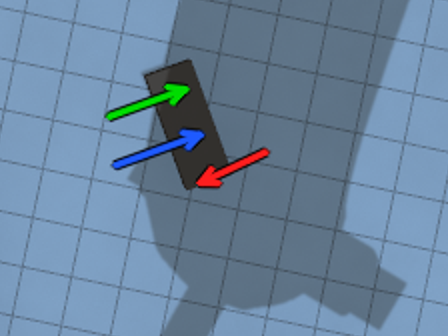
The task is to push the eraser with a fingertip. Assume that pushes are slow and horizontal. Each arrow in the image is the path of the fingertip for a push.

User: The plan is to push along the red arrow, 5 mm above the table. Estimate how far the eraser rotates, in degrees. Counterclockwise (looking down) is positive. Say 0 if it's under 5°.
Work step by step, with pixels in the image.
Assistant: The push goes from [265, 152] to [200, 182].
In the image, it goes mostly left.
The center of mass is at [187, 124].
The push's line passes below the center of mass.
Pushing left, below the center of mass, turns it clockwise.
Answer: -29
